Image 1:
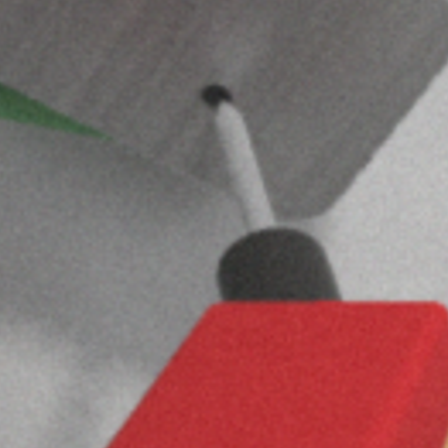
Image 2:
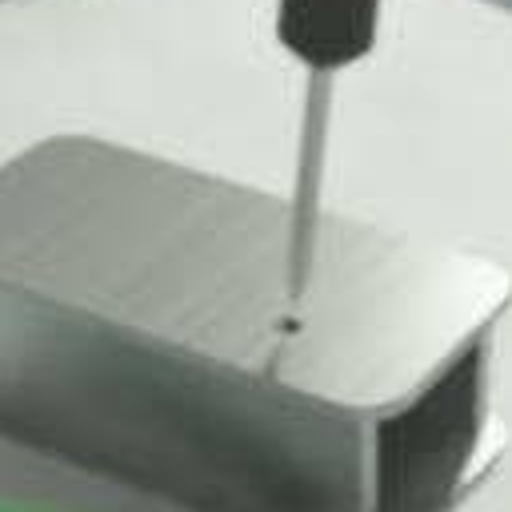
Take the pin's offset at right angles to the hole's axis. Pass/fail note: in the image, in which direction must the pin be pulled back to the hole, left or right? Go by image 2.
Left
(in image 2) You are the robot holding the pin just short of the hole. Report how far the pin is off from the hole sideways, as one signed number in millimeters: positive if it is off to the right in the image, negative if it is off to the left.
+0.7 mm
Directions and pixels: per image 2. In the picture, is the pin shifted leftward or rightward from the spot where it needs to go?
It's shifted rightward.
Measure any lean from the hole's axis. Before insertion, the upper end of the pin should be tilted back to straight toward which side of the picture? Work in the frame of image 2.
Left
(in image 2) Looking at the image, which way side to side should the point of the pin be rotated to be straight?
Right
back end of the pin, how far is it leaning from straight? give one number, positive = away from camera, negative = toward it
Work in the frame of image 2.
-2°
